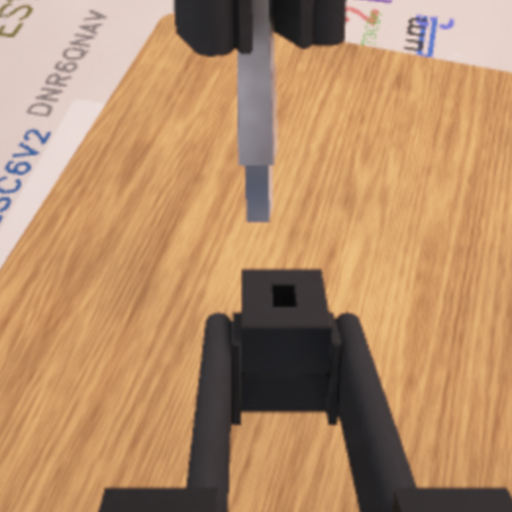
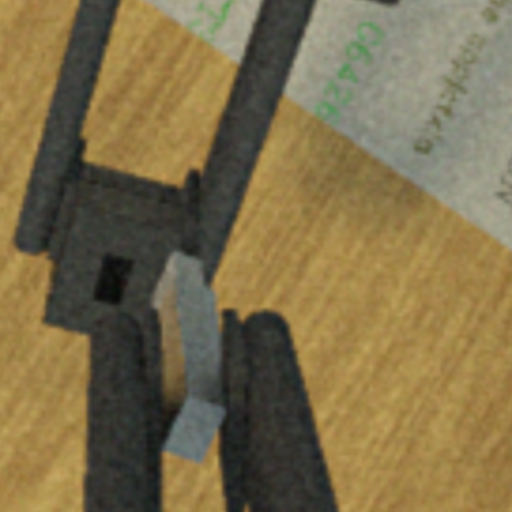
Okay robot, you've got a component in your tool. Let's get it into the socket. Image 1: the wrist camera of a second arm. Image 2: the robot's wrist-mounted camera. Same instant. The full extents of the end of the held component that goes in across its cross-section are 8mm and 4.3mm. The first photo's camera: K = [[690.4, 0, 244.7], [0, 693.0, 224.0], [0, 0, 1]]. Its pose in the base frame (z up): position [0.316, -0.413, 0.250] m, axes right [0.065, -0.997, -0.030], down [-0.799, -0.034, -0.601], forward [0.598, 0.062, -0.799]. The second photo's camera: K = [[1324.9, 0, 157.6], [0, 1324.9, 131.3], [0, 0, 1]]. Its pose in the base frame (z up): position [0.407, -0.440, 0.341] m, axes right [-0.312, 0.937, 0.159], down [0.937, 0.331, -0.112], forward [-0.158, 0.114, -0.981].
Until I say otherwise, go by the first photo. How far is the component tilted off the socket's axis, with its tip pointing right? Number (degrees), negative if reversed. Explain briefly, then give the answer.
Tip at (259,213)
30 mm back along its center line: (256,53)
If it were straight, that would be at (261,54)
The difference has a component of 5.5 px left
At about 5.96 px/mm, that's 5.5 / 5.96 = 0.9 mm
Its back end leans asin(0.9 / 30) = 2° that way, so its tip points right
Answer: 2

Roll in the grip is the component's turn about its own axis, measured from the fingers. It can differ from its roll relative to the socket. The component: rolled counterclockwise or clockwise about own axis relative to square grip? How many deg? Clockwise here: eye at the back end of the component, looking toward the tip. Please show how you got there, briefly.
Across its tip, its midline runs from (249,213) to (270,213)
Square in the fingers, that would run from (249,215) to (270,211)
So it's rolled about 22° clockwise
Answer: 22 degrees clockwise

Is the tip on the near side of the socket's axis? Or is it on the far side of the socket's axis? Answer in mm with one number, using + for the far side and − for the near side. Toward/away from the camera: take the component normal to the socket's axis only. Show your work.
The first photo: tip at (259,213), socket at (284,295)
The second photo: tip at (176,277), socket at (112,279)
Let g be the gap along the axis, d the offset away from the first photo's camera, and s the offset to the right in the first photo
s ≈ -5.4 mm
In the first photo it looks 15.1 mm out along the axis: 0.83 g + 0.56 d + 0.01 s = 15.1
In the second photo it looks -0.7 mm out along the axis: 0.39 g + 0.88 d - 0.26 s = -0.7
Solving: g = 28.3 mm, d = -15.0 mm
Answer: -15.0
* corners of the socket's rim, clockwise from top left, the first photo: (271,284), (294,284), (297,307), (273,307)
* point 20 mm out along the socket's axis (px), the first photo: (286,217)
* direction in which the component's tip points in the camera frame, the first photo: [0.03, 0.89, 0.46]
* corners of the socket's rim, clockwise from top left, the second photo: (105,252), (135,260), (120,307), (90,299)
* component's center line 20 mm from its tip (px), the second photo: (183,340)
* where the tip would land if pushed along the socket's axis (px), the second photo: (171,211)
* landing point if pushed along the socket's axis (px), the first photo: (258,335)
